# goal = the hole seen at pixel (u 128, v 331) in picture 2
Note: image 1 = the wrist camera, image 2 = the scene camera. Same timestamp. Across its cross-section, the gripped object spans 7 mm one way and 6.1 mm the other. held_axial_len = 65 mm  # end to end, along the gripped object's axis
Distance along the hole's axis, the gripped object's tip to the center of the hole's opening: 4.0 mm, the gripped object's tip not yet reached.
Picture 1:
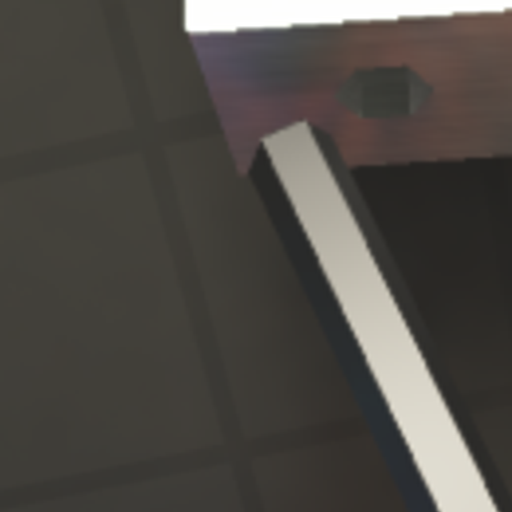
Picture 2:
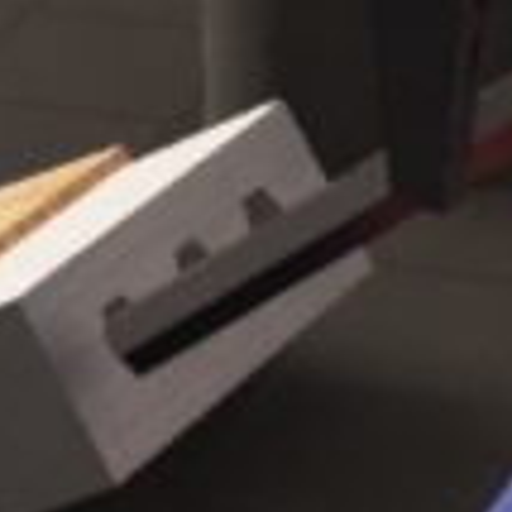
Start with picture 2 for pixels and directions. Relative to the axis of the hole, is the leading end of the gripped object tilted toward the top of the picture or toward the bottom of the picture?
Down
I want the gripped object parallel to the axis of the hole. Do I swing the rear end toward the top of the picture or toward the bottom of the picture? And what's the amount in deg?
9° down
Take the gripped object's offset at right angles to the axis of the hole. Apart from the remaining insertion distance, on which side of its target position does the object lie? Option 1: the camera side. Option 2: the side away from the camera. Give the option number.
1
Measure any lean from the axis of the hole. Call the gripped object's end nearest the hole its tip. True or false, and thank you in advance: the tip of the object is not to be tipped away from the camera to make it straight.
False
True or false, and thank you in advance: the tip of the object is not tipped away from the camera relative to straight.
True
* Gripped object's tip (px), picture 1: (287, 149)
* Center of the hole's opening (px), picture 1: (383, 93)
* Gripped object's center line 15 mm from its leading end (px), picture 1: (366, 311)
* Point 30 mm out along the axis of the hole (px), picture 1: (409, 471)
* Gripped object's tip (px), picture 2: (122, 349)
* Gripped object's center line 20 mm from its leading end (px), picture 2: (297, 244)
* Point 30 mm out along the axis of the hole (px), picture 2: (370, 234)
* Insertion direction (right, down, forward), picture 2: [-0.66, 0.41, 0.63]
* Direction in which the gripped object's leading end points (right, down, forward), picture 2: [-0.78, 0.55, 0.30]
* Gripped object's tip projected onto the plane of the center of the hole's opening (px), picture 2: (90, 361)
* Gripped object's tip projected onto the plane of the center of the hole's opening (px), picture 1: (285, 100)
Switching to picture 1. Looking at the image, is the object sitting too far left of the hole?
Yes
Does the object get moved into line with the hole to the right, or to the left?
right
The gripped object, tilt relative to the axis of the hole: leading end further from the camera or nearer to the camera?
Further
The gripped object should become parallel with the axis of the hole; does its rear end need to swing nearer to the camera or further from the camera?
Further
